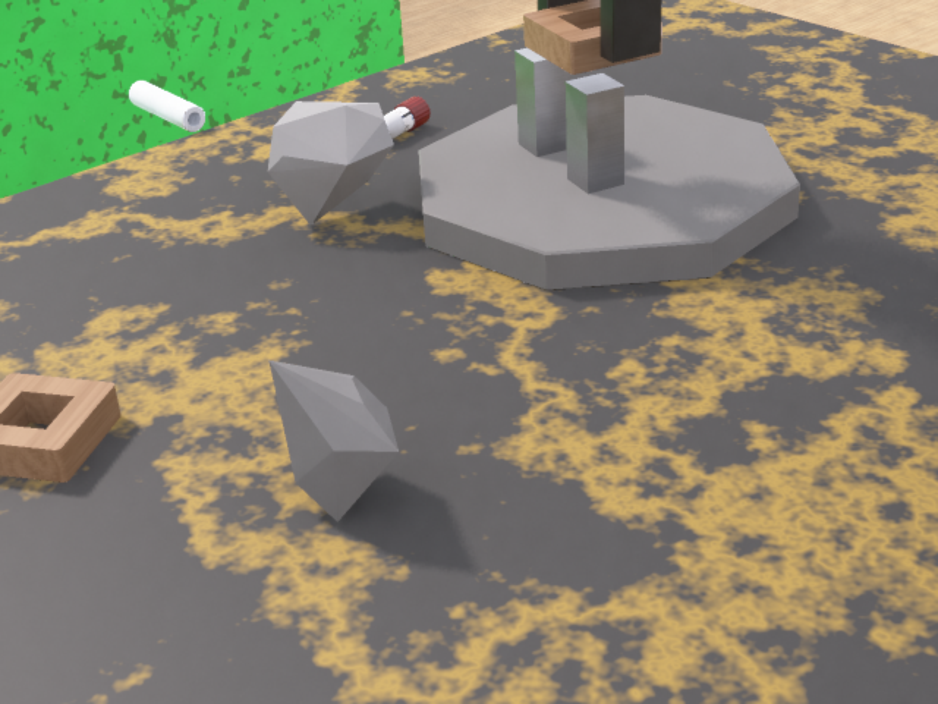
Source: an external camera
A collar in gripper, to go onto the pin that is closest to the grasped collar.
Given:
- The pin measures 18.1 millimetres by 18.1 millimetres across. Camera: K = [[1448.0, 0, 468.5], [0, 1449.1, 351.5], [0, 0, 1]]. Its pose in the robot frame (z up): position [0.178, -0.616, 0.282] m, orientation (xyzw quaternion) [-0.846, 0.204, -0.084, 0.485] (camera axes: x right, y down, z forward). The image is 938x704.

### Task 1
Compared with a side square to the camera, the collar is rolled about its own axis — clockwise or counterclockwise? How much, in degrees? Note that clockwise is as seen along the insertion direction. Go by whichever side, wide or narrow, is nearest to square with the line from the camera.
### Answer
counterclockwise, 30°

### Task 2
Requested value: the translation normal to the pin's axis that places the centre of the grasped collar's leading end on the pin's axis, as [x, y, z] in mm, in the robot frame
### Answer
[0.8, -0.3, 0.0]

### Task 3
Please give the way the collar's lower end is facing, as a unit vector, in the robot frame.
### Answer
[0.00, 0.00, -1.00]

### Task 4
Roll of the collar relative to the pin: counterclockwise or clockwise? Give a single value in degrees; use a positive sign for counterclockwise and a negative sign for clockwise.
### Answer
0

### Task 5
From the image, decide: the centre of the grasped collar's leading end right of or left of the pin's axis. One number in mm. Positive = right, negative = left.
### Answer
-1

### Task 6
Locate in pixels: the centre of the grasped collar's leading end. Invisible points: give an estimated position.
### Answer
(592, 50)

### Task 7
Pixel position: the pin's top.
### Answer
(594, 83)

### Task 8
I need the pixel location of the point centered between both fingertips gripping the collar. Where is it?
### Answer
(597, 35)

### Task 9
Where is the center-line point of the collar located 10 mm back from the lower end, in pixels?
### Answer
(591, 26)

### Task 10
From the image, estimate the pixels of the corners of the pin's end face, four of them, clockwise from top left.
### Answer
(565, 81), (602, 72), (624, 85), (586, 94)

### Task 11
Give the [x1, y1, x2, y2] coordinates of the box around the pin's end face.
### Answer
[565, 72, 624, 94]

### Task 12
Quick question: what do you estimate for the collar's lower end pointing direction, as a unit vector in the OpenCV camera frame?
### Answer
[0.06, 0.86, 0.52]

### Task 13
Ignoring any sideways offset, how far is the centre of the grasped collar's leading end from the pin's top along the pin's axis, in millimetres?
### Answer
15 mm
